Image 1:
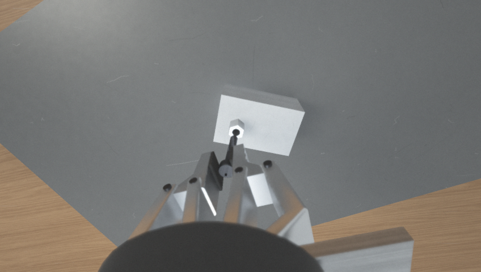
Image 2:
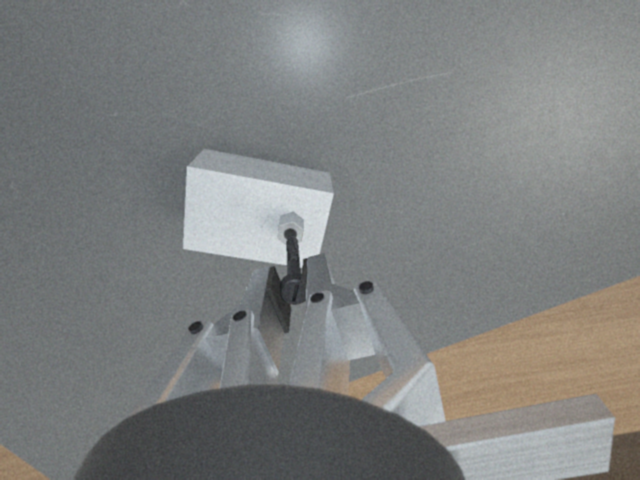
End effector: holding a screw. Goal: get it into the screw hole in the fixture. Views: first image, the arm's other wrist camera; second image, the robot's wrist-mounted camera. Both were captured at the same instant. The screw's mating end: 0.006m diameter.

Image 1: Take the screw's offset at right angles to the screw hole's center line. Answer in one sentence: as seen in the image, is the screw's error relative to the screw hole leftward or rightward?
Its error is leftward.

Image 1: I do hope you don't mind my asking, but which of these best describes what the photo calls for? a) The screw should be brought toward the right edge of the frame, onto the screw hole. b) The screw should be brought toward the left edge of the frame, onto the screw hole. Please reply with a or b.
a
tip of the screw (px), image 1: x=234, y=138
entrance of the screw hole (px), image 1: x=236, y=132
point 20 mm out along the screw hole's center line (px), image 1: x=234, y=144
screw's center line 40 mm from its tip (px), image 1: x=227, y=168
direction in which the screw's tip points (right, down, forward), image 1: [0.09, -0.49, 0.87]
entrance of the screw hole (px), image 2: x=290, y=234
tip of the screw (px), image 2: x=292, y=241
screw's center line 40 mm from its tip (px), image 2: x=295, y=288
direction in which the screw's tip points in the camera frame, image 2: [-0.09, -0.44, 0.89]
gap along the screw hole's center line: 9 mm
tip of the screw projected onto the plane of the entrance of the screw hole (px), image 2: x=292, y=233
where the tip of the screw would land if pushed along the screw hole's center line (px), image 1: x=234, y=133

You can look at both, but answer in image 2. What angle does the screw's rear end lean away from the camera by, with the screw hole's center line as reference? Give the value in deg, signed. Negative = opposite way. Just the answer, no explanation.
-1

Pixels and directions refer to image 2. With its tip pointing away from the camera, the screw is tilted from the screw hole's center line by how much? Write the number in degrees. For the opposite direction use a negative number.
1
